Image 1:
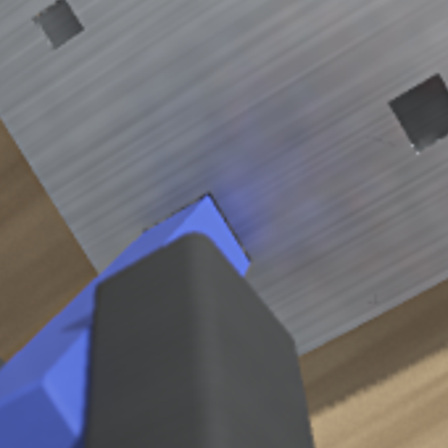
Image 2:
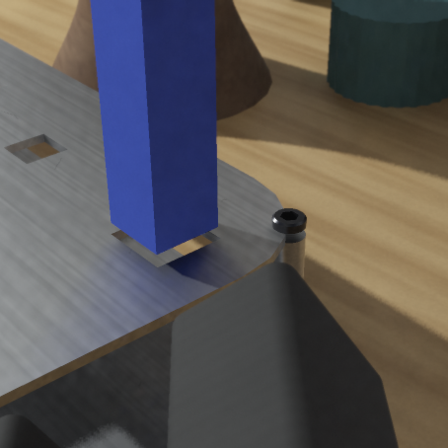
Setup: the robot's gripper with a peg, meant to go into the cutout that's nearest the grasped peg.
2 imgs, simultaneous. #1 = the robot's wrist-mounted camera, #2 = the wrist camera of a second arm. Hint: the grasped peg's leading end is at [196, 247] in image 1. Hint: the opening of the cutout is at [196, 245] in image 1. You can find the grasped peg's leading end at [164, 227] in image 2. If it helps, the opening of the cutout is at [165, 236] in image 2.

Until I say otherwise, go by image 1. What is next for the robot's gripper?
It's lined up and straight, so push it straight in.
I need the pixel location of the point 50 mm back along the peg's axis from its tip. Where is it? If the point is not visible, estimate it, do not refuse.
[84, 394]
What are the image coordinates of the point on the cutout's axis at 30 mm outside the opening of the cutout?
[144, 316]
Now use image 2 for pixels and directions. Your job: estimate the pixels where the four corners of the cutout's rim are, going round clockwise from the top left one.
[110, 234], [172, 207], [220, 238], [157, 267]
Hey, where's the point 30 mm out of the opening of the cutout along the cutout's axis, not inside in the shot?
[155, 32]
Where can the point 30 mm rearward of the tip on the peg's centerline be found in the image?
[153, 21]
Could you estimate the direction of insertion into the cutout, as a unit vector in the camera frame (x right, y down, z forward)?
[0.02, 0.83, 0.56]
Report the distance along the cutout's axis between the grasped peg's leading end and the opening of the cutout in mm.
1.4 mm
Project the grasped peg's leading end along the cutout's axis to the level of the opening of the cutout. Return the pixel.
[164, 235]
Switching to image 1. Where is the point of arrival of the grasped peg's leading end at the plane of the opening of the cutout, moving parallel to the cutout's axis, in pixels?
[197, 244]
